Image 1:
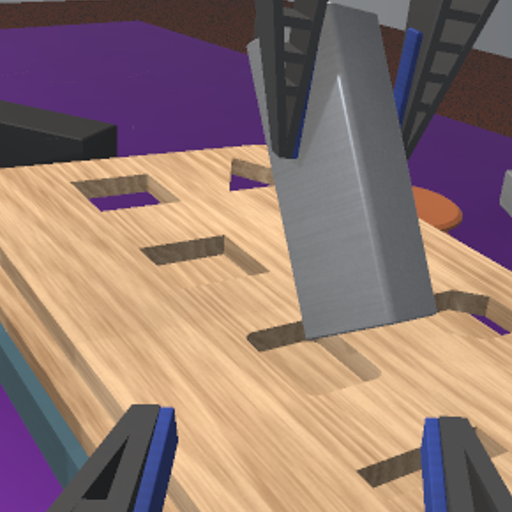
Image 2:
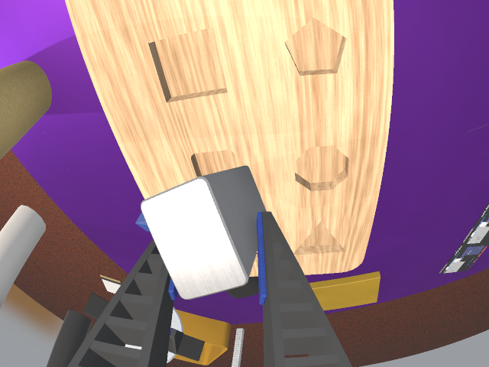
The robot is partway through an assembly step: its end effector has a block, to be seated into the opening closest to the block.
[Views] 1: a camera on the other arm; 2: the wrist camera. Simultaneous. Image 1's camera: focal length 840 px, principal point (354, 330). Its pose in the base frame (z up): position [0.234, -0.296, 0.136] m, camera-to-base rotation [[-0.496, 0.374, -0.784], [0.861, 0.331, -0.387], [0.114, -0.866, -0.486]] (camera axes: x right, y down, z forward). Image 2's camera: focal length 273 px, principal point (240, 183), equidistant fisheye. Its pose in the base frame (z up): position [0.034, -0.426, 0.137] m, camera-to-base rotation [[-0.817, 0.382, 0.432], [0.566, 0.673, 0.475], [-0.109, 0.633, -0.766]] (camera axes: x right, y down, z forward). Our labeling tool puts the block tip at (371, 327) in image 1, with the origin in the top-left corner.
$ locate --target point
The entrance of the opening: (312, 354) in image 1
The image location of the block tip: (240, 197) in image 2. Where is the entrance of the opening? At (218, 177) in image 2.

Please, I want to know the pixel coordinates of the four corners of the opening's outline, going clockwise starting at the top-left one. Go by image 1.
(240, 334), (315, 317), (387, 375), (308, 398)
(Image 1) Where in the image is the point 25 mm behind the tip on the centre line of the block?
(348, 214)
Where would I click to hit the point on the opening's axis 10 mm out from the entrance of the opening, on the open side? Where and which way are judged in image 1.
(316, 314)
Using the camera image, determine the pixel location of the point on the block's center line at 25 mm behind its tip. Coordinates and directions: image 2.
(229, 208)
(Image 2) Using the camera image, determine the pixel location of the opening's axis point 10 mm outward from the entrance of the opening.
(214, 191)
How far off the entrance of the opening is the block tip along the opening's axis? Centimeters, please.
0.8 cm
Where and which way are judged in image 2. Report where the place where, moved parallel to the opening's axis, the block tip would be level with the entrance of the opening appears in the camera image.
(242, 186)
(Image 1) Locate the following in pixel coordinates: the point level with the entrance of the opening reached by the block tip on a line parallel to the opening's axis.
(367, 358)
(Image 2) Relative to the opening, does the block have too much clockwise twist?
No.
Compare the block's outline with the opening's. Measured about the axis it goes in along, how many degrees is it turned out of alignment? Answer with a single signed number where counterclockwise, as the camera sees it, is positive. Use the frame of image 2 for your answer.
+16 degrees
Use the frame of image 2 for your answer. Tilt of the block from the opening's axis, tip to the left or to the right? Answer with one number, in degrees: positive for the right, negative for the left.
+10
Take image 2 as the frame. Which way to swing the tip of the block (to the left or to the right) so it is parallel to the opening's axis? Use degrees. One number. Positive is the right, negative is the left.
-10
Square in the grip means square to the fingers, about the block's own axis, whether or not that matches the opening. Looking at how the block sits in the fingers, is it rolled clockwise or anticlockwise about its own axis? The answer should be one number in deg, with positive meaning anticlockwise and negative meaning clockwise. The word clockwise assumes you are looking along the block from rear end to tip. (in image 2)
+25
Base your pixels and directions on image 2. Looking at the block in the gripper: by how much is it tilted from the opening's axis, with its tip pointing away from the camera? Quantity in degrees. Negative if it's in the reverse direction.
+32
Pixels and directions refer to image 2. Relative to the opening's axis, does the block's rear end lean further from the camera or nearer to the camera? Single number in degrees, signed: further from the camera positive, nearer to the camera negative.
-32
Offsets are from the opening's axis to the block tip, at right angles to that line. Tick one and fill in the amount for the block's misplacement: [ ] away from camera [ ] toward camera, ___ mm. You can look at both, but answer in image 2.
Away from camera, 2 mm
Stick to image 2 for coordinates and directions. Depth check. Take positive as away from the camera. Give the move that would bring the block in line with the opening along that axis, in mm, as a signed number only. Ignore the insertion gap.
-2
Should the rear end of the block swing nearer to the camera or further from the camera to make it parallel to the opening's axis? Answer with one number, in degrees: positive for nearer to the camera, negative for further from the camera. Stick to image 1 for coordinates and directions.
+28
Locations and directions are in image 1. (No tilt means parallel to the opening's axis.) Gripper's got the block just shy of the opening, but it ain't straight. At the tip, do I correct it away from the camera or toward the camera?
Away
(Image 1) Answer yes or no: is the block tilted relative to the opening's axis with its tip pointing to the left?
No
